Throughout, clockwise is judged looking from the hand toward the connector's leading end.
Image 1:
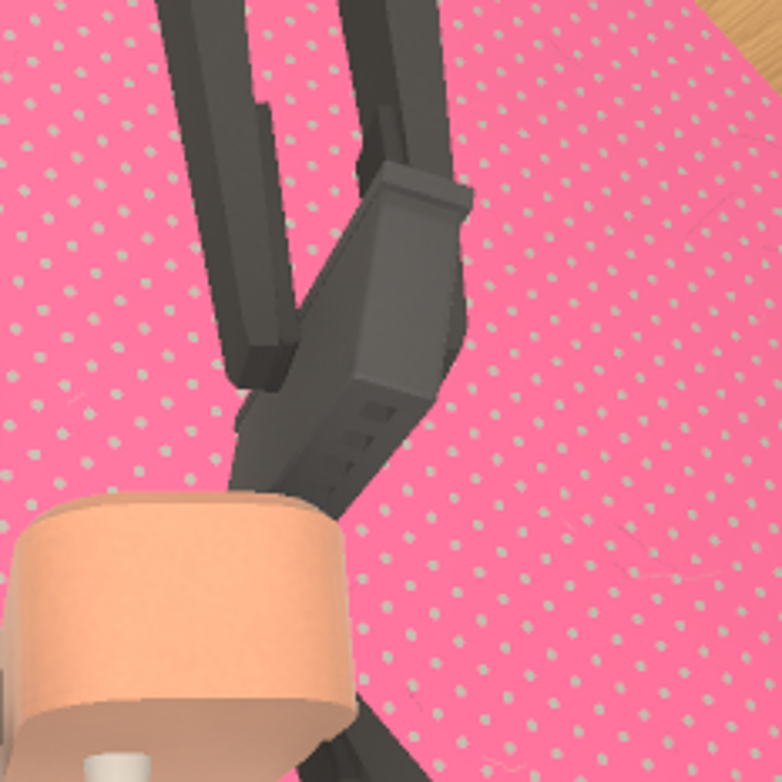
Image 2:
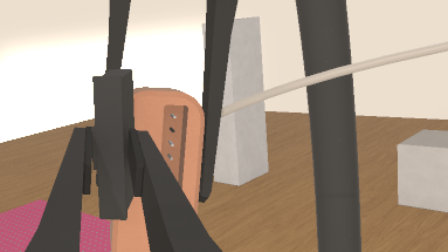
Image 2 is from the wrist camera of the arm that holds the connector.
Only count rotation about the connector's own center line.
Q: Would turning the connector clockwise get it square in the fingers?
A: yes
